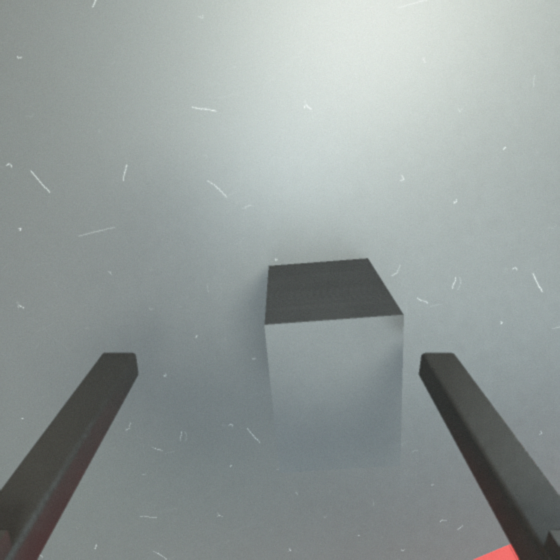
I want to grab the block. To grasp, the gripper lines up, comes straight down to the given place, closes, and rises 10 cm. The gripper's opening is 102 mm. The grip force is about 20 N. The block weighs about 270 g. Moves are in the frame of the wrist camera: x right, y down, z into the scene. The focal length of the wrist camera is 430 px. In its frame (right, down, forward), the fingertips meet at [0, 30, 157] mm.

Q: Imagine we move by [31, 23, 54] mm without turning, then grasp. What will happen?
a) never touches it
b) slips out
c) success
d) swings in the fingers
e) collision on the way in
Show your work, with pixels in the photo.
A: Open fingertips: [239, 388] and [447, 388]
Their height above the table: 47 mm
Way in: clear.
The fingers overlap it by 26 mm from their tips.
Width at the pads: 55 mm
Once gripped, the pads press on it about 5° from head-on.
Weight: about 270 g
Center of mass: [327, 355], 12 mm horizontally from the middle of where it's gripped
The pads can hold that.
Answer: c

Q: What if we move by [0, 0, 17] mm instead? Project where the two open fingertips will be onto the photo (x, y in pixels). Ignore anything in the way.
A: [153, 354] and [404, 354]

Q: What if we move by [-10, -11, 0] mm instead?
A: [112, 332] and [391, 333]
